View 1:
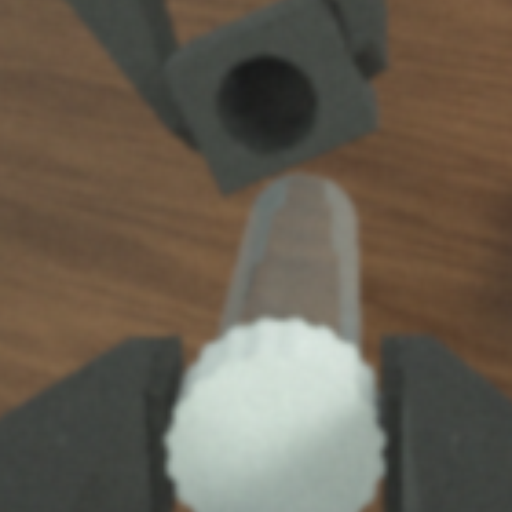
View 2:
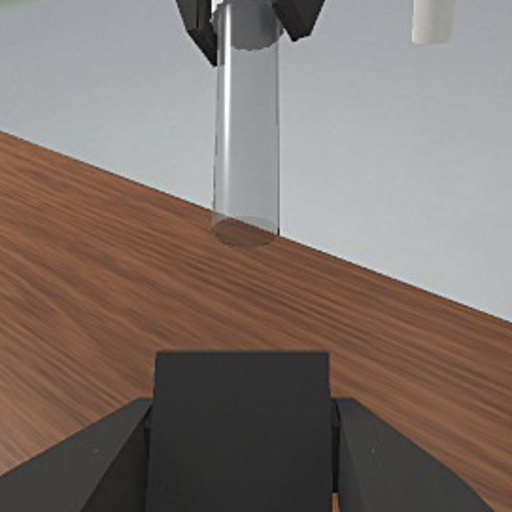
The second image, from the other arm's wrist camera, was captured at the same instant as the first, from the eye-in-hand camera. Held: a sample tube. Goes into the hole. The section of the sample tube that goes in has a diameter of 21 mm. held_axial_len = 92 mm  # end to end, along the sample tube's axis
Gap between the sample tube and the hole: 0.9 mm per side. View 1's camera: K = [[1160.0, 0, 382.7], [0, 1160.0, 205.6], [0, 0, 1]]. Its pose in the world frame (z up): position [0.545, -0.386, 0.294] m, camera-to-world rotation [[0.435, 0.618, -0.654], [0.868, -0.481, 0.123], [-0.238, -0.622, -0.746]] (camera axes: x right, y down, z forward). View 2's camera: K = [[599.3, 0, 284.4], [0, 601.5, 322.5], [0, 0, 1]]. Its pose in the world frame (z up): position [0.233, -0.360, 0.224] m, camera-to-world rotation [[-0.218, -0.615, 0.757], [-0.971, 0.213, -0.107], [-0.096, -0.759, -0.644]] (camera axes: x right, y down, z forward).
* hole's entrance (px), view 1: x=266, y=106
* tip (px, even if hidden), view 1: x=303, y=224
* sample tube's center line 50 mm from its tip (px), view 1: x=291, y=322
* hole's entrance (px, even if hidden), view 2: x=252, y=366
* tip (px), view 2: x=246, y=234
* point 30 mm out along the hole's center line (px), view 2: x=253, y=258
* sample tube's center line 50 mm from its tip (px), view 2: x=247, y=98
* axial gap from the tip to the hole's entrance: 45.4 mm
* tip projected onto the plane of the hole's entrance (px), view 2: x=243, y=379
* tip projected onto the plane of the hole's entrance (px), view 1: x=311, y=166
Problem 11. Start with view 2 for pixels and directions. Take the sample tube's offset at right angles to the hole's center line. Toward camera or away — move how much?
17.5 mm toward the camera.
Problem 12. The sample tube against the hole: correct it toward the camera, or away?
toward the camera
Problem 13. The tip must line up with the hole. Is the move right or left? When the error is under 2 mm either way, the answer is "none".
right
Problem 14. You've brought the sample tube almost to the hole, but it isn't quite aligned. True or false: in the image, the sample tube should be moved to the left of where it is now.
False
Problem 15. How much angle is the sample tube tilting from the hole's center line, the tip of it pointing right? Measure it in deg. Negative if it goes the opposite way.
0.4
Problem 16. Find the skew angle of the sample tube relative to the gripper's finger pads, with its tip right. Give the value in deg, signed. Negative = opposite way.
0.5
